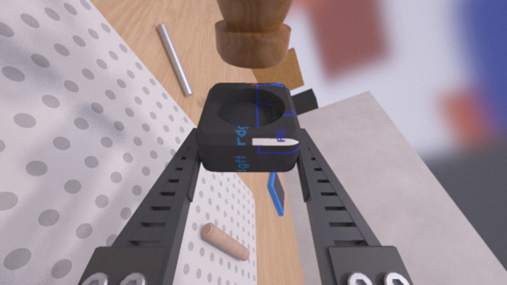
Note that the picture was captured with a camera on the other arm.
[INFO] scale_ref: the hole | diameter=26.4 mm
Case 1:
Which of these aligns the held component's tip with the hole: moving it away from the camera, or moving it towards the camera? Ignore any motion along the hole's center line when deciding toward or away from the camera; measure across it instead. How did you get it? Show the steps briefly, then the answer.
Tip at [251, 56], hole at [250, 105]
Gap along the axis ≈ 14.6 mm
Pushed straight in, it lands at [251, 93]
Its miss has a component of 12.1 px away from the camera
Scale that way ≈ 1.33 px/mm
Offset = 12.1 / 1.33 = 9.1 mm
Final answer: towards
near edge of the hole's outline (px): [250, 127]
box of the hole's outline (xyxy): [214, 88, 285, 126]
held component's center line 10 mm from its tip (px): [253, 24]
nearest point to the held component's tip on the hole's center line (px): [250, 66]
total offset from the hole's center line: 9.1 mm
